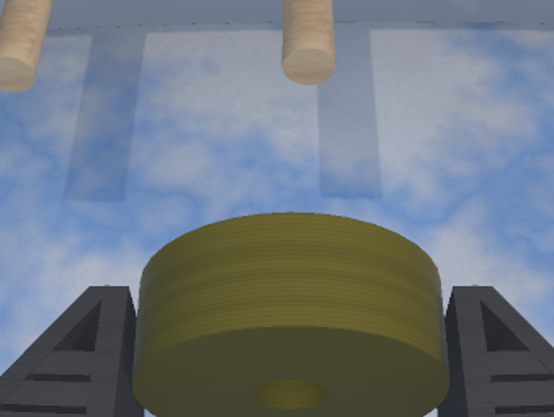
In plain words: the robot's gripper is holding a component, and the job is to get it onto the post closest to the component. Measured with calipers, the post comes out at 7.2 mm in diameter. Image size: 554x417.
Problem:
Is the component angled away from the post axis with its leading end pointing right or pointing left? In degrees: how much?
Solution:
left, 0.2°

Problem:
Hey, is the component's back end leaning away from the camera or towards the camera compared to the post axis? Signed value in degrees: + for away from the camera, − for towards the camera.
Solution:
+2.4

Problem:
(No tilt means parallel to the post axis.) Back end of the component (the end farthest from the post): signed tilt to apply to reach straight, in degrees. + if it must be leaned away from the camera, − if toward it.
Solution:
-2.4°

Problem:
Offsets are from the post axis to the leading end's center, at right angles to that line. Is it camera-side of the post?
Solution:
Yes.

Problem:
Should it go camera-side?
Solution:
No.
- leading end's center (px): (290, 291)
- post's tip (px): (308, 66)
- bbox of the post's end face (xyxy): [282, 48, 335, 84]
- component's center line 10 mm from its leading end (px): (291, 374)
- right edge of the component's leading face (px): (439, 289)
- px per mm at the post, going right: 7.4
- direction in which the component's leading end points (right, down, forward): [-0.01, -0.84, 0.54]
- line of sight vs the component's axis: 62.0°
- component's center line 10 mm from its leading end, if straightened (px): (290, 372)
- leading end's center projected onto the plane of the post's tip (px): (289, 60)
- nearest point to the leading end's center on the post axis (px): (313, 297)
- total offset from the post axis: 2.9 mm
